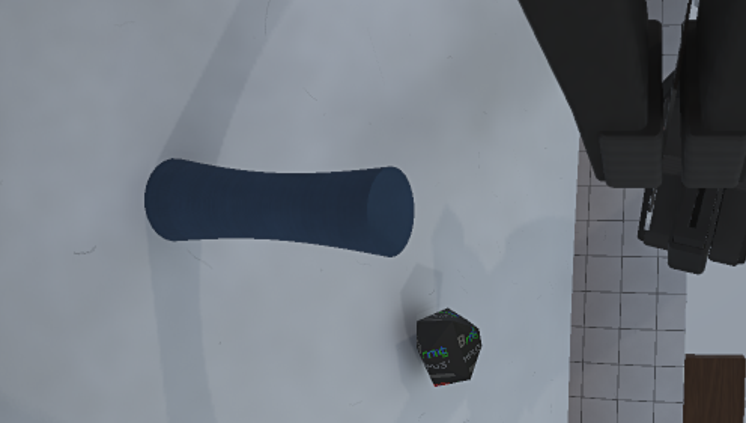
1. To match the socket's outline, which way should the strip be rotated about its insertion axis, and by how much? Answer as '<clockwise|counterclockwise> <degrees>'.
clockwise 5.5
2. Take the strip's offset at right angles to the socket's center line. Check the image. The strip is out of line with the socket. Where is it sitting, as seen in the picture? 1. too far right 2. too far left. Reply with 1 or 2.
2
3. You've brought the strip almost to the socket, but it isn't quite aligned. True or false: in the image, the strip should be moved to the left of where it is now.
False
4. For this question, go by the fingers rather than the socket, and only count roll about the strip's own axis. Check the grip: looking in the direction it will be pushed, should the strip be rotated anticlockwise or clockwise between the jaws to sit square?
It should be rotated anticlockwise between the jaws.
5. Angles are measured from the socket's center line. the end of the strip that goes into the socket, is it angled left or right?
left
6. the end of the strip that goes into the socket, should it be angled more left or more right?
right
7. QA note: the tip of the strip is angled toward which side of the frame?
Left
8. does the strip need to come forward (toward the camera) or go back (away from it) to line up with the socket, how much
back, 12 mm
